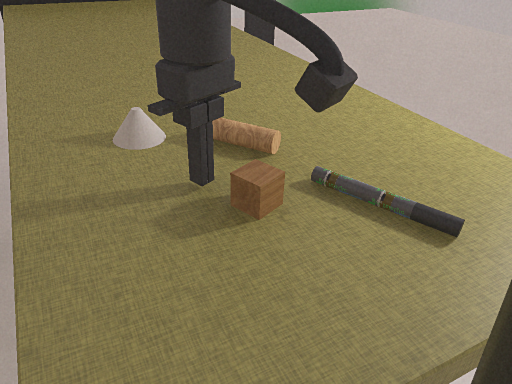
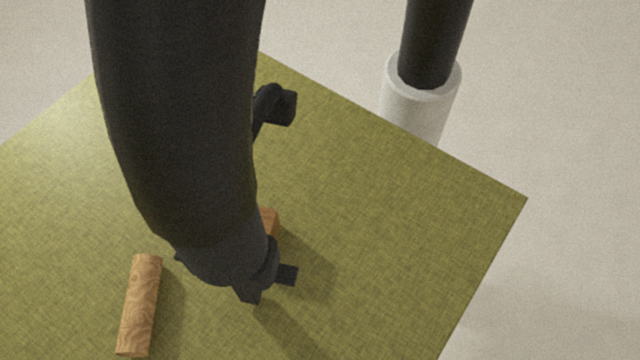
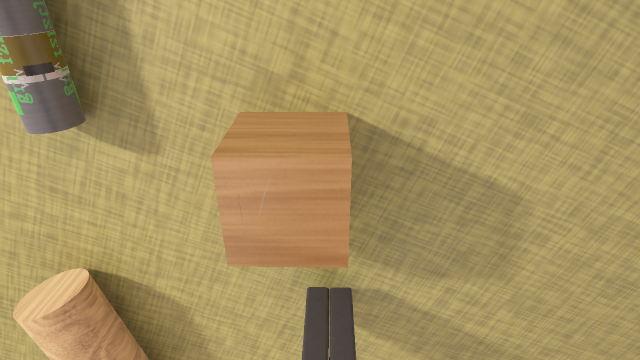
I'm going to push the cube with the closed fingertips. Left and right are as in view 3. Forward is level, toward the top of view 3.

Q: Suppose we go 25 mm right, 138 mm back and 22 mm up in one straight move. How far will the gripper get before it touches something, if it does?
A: All the way
